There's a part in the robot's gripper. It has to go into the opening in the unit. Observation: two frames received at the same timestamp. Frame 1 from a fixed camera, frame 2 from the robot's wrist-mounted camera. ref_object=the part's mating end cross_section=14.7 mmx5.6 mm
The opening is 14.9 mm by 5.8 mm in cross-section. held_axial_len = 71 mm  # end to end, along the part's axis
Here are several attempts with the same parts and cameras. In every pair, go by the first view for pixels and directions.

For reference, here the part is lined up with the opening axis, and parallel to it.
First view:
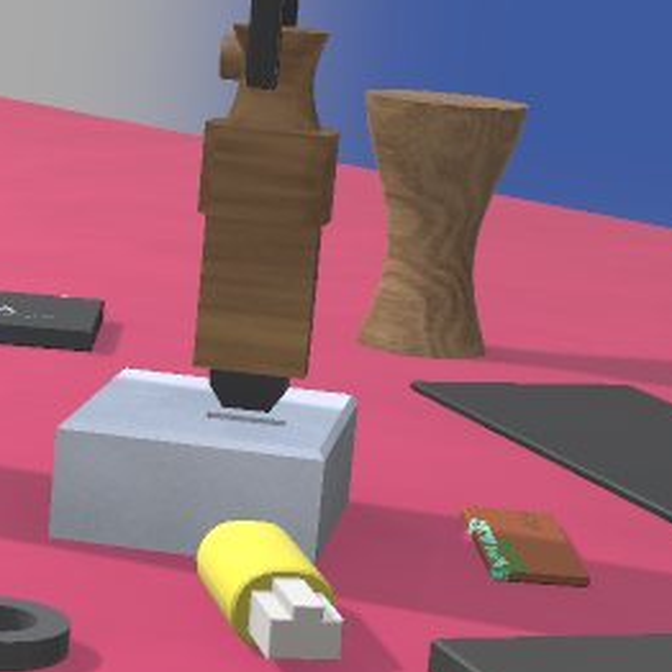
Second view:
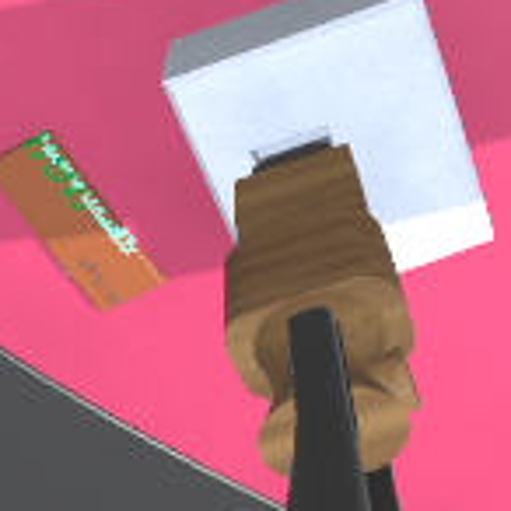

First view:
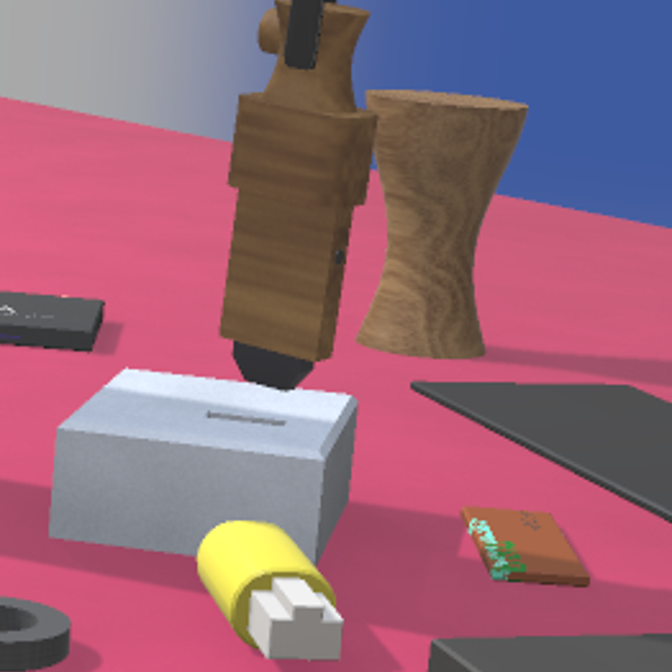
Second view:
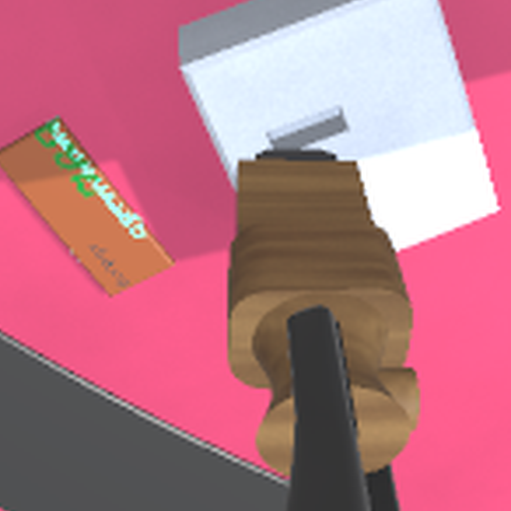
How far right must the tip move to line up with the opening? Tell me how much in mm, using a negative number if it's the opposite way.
-4

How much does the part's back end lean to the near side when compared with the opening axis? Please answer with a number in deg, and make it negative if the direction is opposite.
+3

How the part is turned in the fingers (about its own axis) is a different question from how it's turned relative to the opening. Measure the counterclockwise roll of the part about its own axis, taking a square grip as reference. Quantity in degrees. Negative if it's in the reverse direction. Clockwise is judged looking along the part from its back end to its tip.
-22

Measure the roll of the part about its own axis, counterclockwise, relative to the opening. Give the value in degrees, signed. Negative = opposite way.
-22
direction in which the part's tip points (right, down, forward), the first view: [-0.13, 0.96, 0.25]

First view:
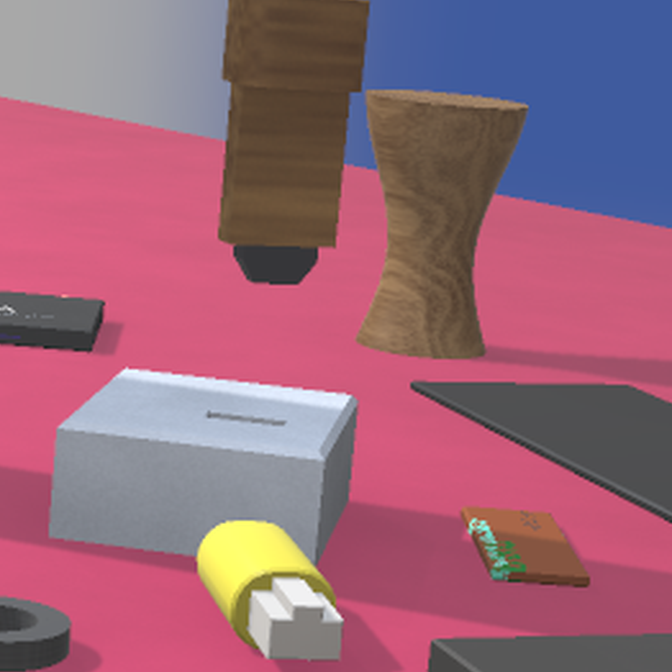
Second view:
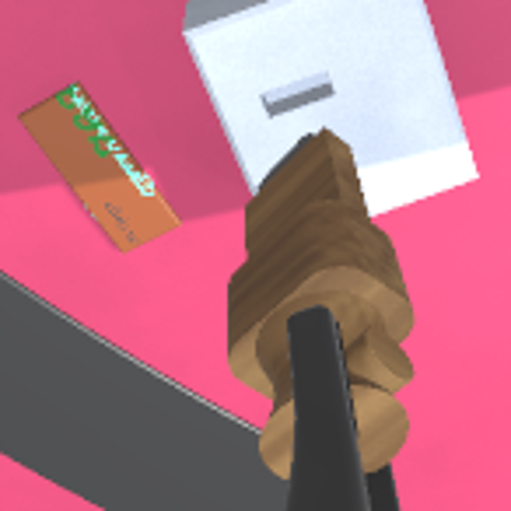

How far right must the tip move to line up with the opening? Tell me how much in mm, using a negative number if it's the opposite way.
-3

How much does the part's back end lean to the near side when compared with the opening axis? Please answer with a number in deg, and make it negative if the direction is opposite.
0

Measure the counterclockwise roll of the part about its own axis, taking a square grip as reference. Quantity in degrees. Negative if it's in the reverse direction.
+29

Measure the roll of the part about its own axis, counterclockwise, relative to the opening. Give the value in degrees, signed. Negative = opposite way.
+29
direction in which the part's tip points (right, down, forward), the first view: [-0.08, 0.98, 0.20]

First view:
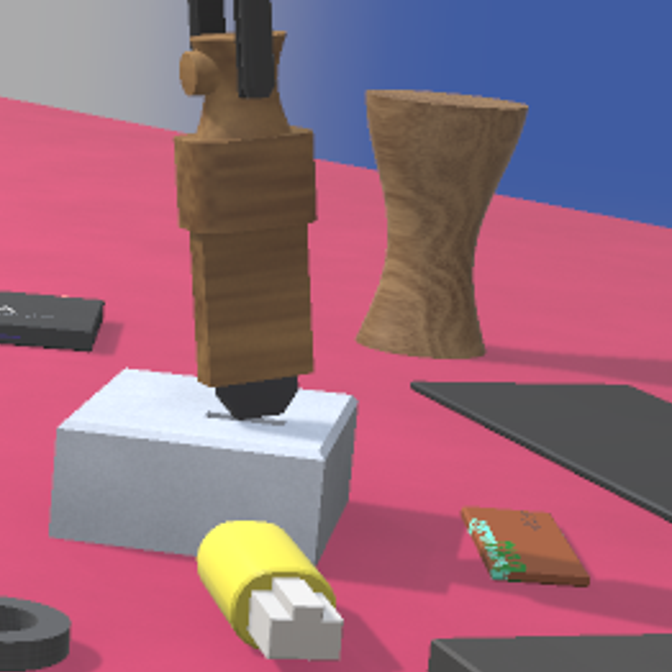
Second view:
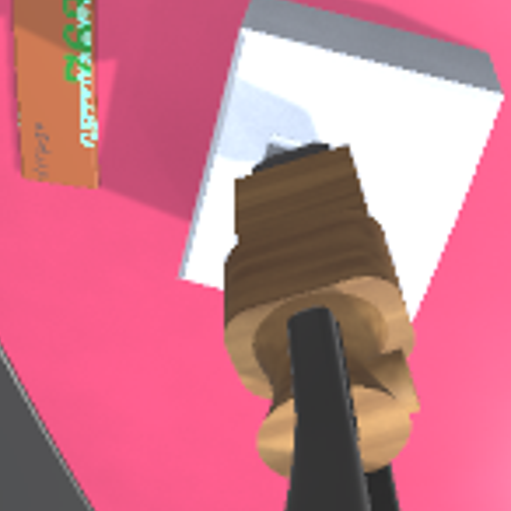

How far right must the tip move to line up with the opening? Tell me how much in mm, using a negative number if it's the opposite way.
-2

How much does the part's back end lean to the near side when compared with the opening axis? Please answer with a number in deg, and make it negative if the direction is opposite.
+1

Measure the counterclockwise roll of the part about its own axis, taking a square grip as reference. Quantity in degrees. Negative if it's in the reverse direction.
-2

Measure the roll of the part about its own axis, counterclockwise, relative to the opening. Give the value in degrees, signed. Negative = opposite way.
+32
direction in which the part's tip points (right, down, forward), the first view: [0.06, 0.97, 0.21]

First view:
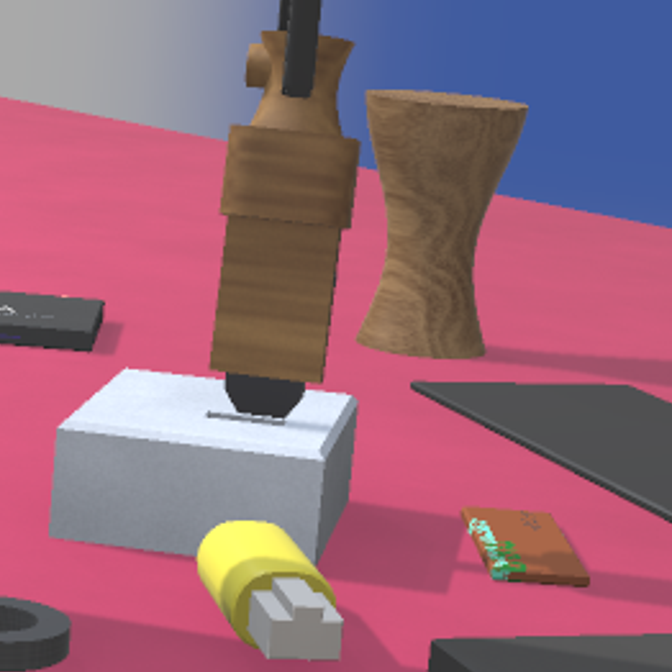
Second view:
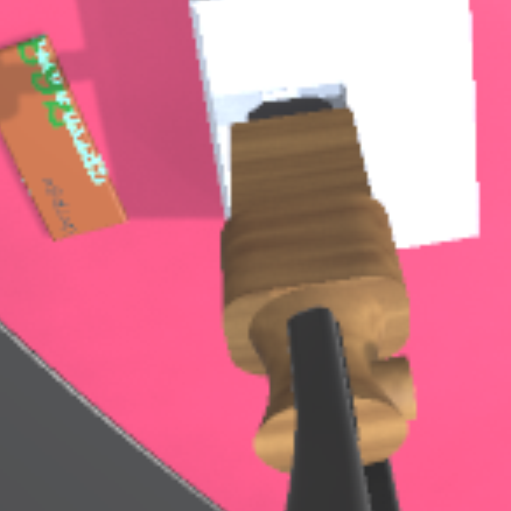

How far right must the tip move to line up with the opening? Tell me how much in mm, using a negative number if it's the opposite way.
-3

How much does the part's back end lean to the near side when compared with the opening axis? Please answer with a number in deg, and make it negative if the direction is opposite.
-9

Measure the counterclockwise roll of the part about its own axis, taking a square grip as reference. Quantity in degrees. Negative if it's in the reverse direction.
-12

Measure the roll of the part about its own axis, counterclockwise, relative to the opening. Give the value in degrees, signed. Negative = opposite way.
+1
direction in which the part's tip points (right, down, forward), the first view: [-0.12, 0.99, 0.04]
